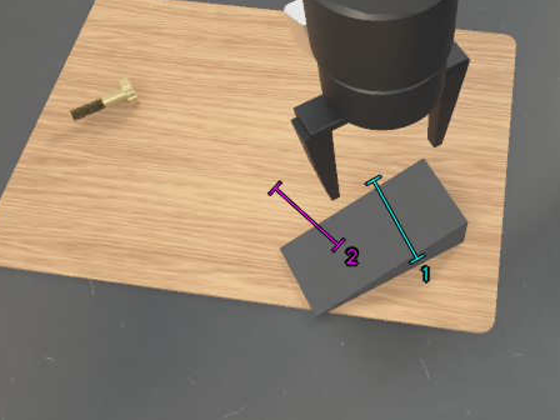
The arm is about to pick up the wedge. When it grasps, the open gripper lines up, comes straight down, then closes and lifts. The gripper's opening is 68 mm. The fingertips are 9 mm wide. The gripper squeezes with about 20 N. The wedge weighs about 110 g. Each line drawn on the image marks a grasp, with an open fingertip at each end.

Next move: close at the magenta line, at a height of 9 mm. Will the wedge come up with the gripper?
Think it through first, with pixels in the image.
Open fingertips: [275, 188] and [338, 245]
Way in: a finger hits the wedge at [345, 242].
Answer: No.
